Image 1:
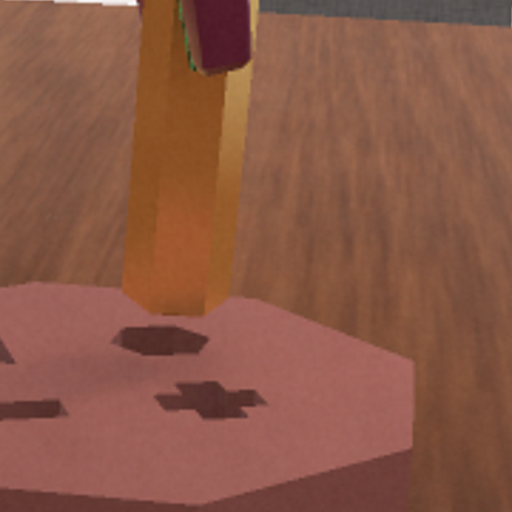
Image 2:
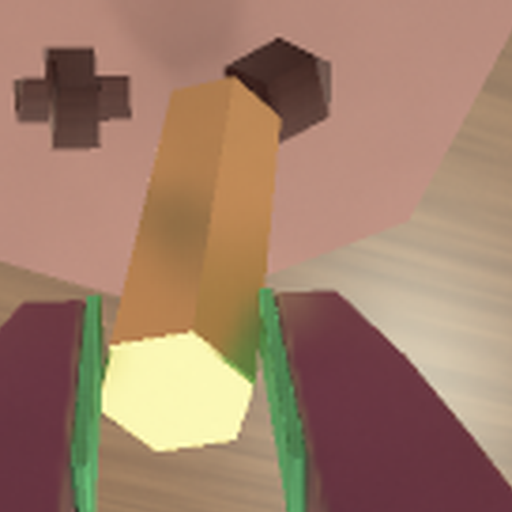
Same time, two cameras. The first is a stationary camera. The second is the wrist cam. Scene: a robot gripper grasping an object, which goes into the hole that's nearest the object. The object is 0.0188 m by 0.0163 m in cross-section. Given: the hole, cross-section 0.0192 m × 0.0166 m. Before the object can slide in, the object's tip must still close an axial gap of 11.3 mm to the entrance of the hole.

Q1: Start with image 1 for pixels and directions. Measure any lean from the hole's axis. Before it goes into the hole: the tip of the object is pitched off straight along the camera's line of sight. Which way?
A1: Away from the lens
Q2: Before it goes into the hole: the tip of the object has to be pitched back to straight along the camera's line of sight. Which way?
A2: Toward the lens
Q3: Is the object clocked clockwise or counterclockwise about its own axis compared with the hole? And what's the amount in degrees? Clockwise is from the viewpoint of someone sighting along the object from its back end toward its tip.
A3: 14° clockwise
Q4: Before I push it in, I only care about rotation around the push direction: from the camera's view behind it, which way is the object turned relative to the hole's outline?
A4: Clockwise
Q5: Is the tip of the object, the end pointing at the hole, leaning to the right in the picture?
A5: No
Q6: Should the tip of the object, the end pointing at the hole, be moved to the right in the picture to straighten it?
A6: Yes
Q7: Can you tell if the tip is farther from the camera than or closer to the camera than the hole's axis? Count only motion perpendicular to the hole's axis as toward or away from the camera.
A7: Closer
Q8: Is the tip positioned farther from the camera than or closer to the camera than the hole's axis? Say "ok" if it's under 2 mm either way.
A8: Closer
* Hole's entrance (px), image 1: (160, 340)
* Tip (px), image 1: (175, 296)
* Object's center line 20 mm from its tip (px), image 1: (184, 190)
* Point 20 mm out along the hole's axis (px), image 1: (164, 233)
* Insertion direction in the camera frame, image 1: [-0.04, 0.95, 0.31]
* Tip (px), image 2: (219, 129)
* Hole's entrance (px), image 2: (277, 92)
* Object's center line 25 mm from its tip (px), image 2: (202, 227)
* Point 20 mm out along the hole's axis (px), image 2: (291, 161)
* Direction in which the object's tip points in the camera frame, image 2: [0.08, -0.44, 0.90]
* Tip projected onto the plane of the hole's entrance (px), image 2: (215, 92)
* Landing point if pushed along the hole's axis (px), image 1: (172, 357)
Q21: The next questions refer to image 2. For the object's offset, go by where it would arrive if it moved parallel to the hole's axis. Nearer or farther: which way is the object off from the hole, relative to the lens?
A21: Nearer
